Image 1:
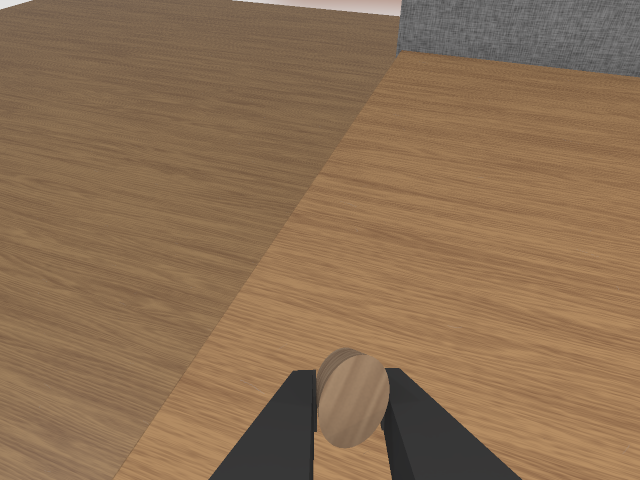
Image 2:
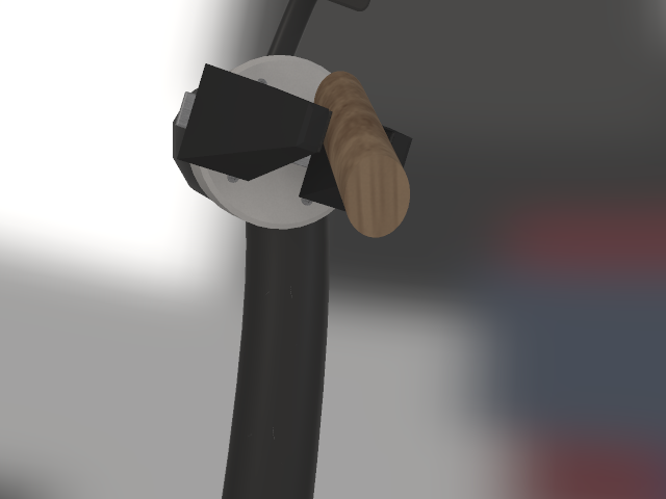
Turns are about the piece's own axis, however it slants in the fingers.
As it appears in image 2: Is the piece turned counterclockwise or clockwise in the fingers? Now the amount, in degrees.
counterclockwise, 27.0°
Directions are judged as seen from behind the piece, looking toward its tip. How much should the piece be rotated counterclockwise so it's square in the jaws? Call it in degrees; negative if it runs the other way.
27.0
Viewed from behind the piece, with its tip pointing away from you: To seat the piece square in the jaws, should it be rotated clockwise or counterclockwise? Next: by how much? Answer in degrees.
counterclockwise, 27.0°
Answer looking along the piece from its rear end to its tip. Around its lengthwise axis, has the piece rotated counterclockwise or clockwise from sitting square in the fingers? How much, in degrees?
clockwise, 27.0°
